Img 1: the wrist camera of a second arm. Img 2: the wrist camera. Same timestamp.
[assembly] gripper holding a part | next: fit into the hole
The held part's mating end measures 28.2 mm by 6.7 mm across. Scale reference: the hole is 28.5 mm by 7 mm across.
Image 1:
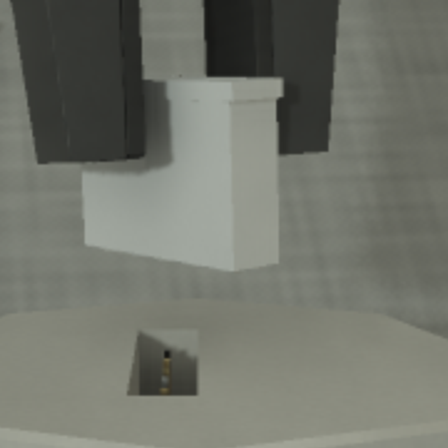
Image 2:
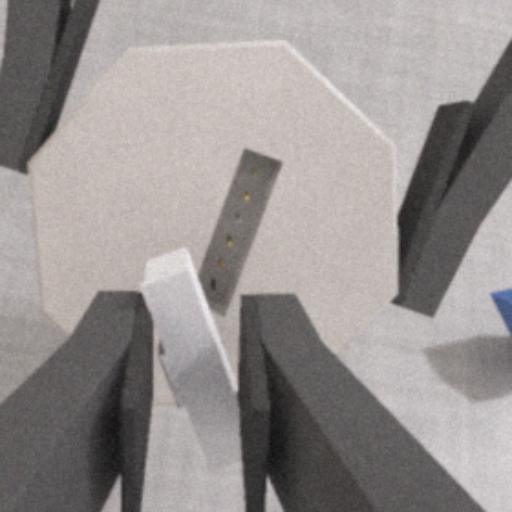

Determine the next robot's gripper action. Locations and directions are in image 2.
Roll the part 39 degrees clockwise, as seen from its rear end. Move the part 0.7 cm to the right and 1.5 cm toward the top of the picture. Then guide it straight in.
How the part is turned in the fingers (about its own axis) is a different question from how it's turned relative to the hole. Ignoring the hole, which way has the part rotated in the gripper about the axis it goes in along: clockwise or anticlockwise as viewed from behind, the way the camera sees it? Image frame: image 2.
anticlockwise
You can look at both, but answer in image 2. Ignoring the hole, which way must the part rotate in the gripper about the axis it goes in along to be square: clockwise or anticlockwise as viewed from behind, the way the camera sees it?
clockwise
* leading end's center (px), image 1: (177, 255)
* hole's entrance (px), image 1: (165, 359)
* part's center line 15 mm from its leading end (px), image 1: (172, 127)
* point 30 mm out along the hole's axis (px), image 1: (164, 75)
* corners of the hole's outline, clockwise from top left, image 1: (138, 330), (197, 330), (198, 395), (126, 395)
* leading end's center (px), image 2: (196, 332)
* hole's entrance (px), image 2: (234, 233)
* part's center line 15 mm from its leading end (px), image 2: (198, 361)
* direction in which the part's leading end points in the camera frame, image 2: [-0.04, -0.20, 0.98]
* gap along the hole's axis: 0.9 cm
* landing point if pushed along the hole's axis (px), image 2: (196, 319)
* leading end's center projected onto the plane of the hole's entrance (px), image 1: (177, 326)
